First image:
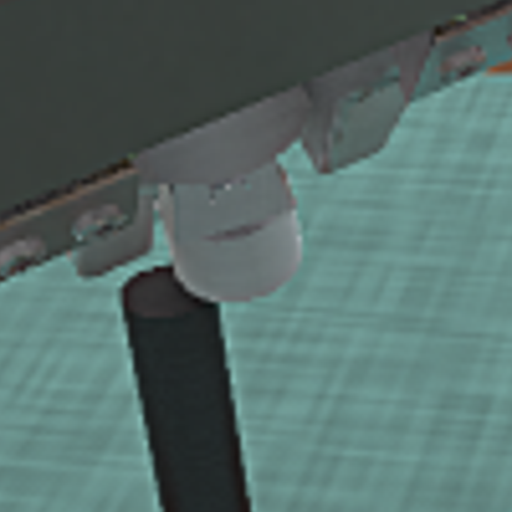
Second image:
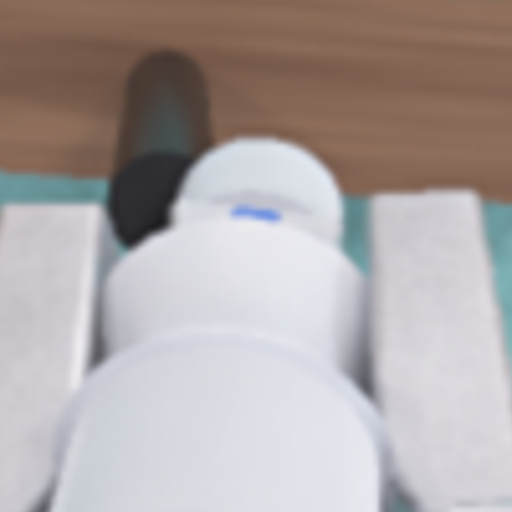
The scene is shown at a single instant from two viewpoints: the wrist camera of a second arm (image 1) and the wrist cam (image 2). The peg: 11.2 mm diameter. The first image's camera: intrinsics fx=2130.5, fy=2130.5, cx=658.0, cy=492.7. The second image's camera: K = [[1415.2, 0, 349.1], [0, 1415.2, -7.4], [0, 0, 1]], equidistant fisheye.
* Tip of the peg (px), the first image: x=167, y=290
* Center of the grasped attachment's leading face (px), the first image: x=238, y=256
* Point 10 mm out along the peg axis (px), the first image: x=154, y=217
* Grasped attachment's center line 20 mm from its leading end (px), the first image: x=208, y=133
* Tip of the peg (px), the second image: x=164, y=208
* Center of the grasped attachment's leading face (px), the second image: x=260, y=212
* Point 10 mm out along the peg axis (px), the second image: x=163, y=237
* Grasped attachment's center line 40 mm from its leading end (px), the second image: x=223, y=476
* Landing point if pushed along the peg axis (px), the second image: x=259, y=207
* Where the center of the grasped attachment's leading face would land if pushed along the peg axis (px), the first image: x=240, y=269
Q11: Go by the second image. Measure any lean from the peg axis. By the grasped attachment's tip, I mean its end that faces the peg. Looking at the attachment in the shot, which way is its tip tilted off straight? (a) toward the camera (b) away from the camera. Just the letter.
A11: a
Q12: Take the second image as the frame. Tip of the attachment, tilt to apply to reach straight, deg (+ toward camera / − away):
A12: -11.7°
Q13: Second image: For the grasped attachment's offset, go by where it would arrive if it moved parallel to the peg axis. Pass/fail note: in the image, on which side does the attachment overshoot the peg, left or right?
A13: Right
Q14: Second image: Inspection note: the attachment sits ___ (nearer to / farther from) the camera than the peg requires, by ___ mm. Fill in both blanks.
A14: Farther from, 0.8 mm
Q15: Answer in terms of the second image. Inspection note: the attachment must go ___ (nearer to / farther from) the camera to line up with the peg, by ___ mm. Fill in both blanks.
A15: Nearer to, 0.8 mm
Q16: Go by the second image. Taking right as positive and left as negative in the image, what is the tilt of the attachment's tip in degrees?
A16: 8.3°
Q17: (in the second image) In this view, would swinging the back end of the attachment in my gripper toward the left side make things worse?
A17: Yes
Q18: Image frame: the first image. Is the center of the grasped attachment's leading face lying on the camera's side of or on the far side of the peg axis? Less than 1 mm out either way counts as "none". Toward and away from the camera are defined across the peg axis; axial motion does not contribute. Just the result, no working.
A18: Far side
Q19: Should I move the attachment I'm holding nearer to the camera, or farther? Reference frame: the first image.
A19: I should move it nearer.
